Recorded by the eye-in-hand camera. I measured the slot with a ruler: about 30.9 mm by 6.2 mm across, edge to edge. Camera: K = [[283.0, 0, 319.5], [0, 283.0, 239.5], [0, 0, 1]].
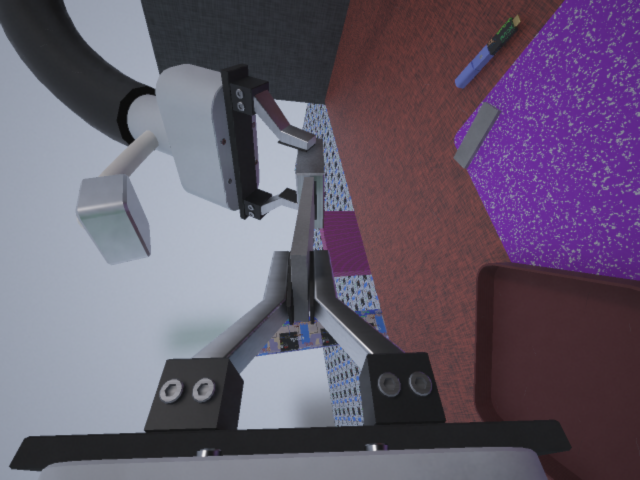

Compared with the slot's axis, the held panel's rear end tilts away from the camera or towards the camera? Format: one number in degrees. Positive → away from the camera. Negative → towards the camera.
-12.2
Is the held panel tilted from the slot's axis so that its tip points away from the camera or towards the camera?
away
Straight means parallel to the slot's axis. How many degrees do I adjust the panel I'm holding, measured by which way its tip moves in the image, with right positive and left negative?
-1.7°
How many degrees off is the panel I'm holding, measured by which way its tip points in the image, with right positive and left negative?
1.7°
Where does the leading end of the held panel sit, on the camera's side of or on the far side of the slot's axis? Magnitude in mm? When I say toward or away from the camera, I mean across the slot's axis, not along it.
9.1 mm to the camera's side
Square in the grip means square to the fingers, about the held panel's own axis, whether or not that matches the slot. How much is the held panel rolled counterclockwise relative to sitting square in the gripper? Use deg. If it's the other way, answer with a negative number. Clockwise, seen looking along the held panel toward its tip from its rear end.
-0.3
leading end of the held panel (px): (309, 201)
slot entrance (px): (312, 201)
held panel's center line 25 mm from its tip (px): (307, 218)
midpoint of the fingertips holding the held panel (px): (302, 261)
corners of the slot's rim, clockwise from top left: (306, 180), (316, 180), (317, 219), (308, 219)
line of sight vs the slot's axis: 34.3°
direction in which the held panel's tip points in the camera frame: [0.01, -0.50, 0.87]
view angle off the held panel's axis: 22.2°
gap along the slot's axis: 13.1 mm
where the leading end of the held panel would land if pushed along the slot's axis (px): (309, 189)
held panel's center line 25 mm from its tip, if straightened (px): (309, 227)
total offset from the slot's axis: 9.2 mm
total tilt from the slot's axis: 12.3°
